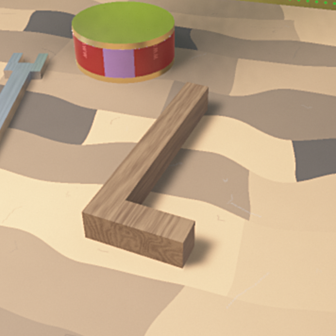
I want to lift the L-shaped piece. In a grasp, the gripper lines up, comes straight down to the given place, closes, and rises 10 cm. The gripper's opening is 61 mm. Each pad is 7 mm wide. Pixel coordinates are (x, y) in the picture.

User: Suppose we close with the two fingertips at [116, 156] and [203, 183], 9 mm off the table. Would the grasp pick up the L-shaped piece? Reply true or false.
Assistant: true
